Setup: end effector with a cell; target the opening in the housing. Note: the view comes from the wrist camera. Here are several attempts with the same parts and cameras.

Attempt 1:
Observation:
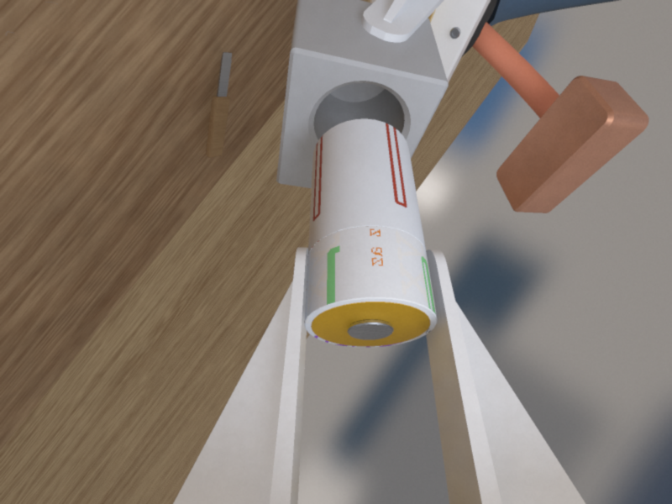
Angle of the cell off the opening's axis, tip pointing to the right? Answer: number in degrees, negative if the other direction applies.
0
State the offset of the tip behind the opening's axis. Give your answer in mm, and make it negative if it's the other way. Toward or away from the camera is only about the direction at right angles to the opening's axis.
0.0

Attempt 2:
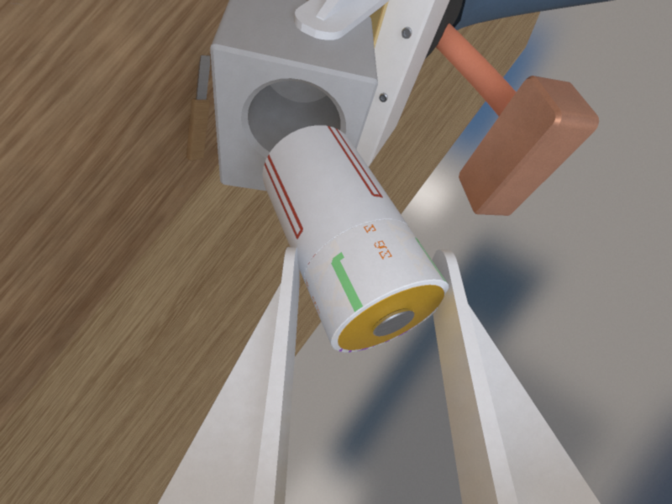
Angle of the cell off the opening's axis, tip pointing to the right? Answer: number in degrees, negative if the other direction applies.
-22
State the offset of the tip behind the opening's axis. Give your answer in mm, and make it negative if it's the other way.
2.2

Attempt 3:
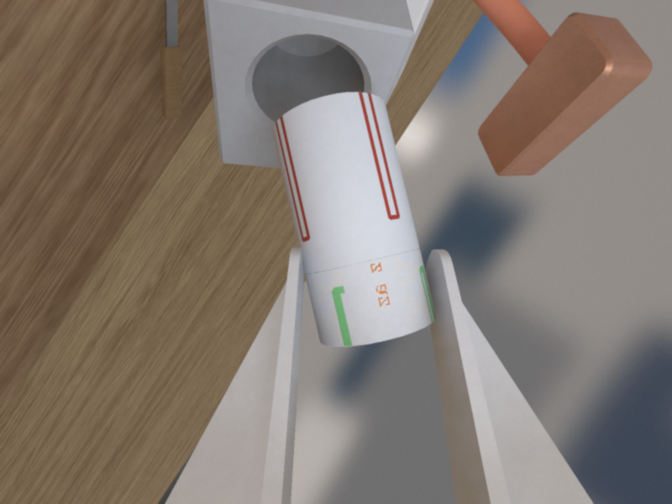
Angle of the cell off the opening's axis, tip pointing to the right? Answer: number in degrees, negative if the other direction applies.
-10
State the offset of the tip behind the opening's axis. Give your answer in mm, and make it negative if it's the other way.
-0.2

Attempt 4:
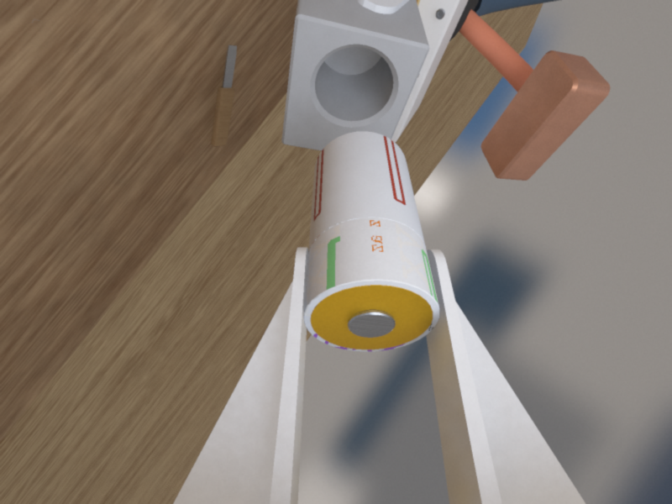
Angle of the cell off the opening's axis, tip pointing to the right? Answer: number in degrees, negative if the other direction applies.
-1
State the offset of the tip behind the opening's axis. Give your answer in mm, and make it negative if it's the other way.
2.5

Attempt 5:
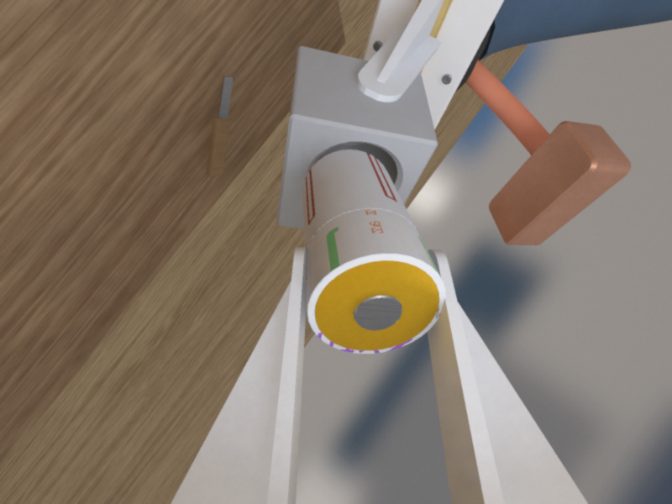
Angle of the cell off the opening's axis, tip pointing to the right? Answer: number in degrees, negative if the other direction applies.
-7
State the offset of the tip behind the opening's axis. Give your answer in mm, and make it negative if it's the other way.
-2.4
